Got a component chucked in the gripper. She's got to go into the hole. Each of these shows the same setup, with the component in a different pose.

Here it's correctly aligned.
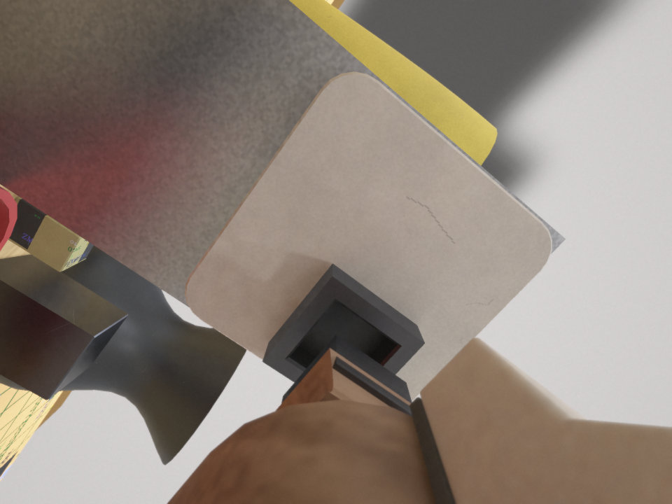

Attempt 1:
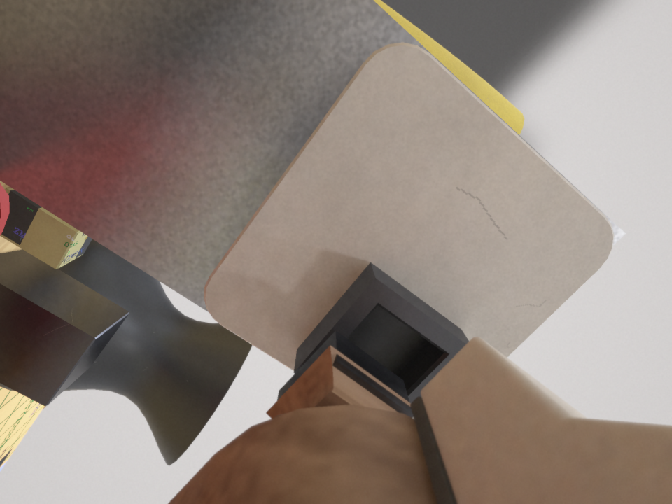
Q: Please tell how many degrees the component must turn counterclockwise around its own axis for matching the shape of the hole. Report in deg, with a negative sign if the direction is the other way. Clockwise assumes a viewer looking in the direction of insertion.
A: 3
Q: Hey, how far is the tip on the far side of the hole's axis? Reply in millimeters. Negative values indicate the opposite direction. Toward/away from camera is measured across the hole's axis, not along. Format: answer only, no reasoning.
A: 1
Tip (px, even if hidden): [340, 382]

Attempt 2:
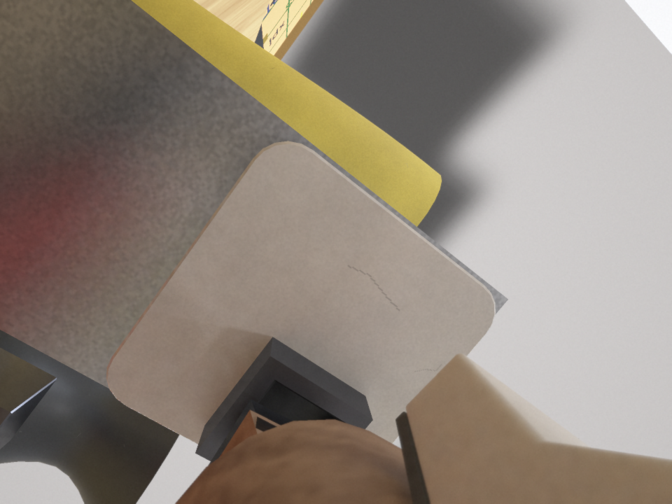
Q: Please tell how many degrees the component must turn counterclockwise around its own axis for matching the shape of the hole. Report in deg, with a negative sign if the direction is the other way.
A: 0
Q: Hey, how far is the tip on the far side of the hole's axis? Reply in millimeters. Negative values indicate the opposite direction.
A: 1
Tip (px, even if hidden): [261, 454]

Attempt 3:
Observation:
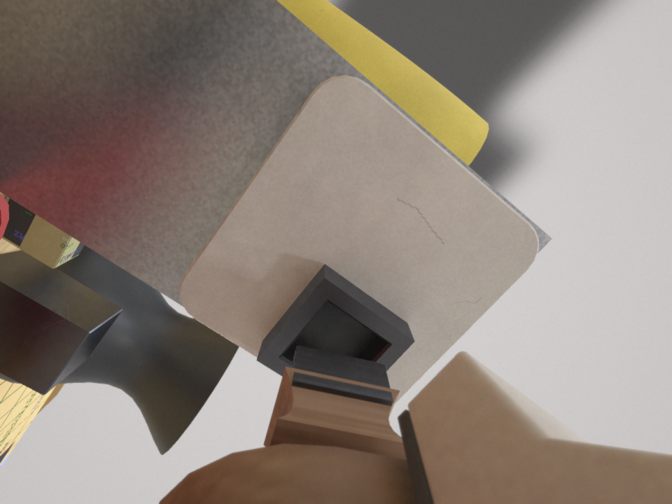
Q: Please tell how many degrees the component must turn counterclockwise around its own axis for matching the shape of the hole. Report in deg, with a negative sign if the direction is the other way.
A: -22
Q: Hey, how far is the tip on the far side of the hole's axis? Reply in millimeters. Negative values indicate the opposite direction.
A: -1
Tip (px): [329, 388]

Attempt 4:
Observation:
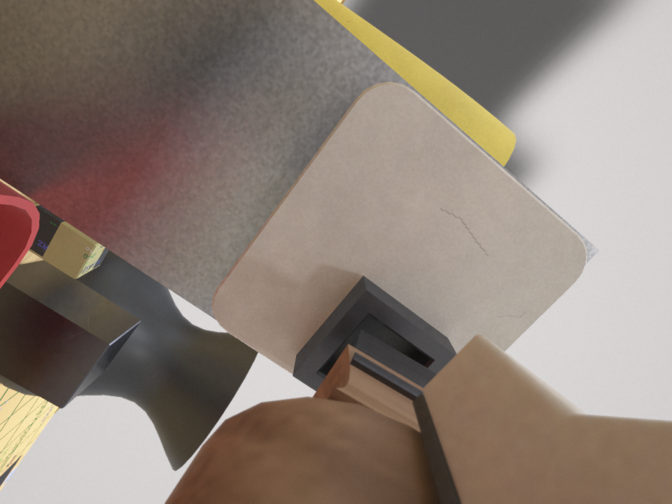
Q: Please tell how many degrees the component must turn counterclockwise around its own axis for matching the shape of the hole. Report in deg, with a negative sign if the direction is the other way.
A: -9
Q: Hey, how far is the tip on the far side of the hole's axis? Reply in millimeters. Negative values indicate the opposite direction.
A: -4
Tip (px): [377, 381]

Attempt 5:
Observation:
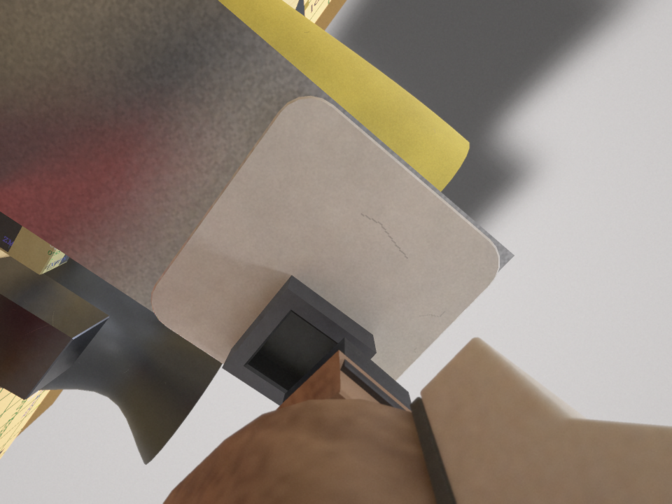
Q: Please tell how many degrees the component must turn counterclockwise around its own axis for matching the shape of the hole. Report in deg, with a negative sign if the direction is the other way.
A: 4
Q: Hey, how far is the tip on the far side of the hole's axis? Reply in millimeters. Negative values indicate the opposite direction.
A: -4
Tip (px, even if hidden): [346, 390]

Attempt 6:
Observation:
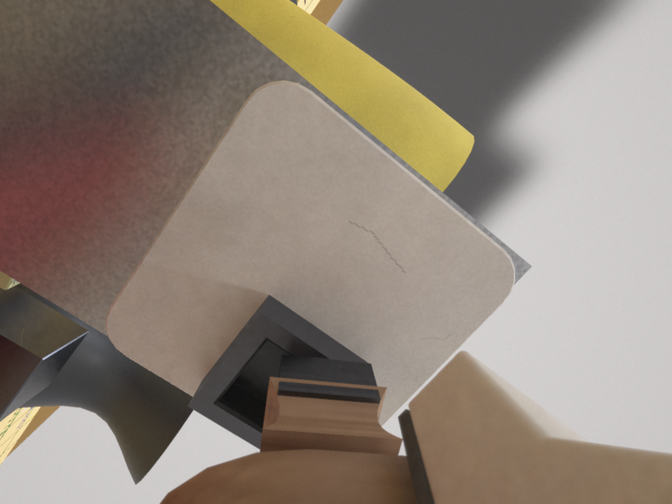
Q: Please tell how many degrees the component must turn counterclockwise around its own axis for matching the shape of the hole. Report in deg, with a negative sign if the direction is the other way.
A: -28
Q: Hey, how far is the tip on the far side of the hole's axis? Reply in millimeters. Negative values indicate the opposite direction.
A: -3
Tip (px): [320, 393]
